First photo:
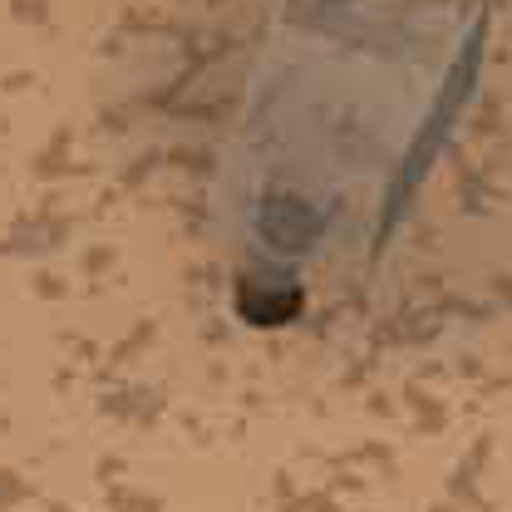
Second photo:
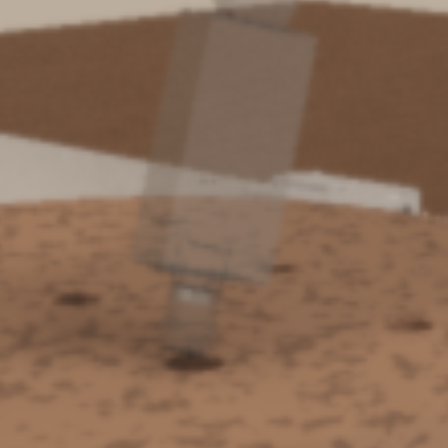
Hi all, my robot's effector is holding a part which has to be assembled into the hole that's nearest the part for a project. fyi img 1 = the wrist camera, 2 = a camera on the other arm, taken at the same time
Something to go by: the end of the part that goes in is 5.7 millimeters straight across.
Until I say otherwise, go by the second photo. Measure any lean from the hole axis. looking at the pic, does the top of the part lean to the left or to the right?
right
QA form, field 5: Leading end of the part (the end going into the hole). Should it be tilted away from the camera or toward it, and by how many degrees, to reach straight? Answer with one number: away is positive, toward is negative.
9°
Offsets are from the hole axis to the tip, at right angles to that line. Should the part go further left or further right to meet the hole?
right
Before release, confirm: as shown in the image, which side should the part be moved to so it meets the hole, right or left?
Right
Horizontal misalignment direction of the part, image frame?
left
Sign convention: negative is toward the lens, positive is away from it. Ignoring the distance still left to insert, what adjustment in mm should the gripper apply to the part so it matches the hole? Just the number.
-2.0
